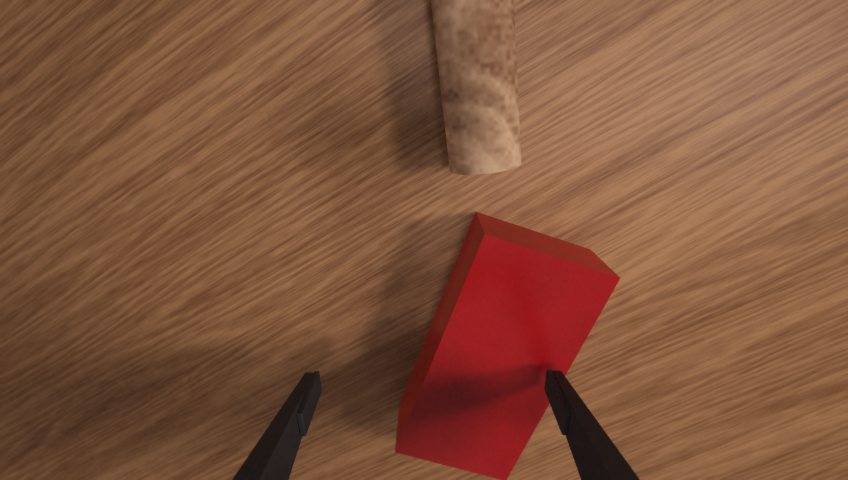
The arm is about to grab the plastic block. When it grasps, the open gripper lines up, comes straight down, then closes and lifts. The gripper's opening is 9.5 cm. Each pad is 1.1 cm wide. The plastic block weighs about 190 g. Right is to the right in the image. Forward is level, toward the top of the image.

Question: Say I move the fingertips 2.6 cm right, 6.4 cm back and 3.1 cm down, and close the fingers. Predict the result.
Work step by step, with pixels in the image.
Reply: Open fingertips: [391, 437] and [563, 436]
Their height above the table: 0.5 cm
Way in: clear.
The fingers overlap it by 2.6 cm from their tips.
They only catch its edge, so the first finger pushes it aside.
Answer: A finger catches its edge, and pushes it aside.

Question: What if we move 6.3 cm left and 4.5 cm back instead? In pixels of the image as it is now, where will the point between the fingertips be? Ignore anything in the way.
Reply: [295, 457]
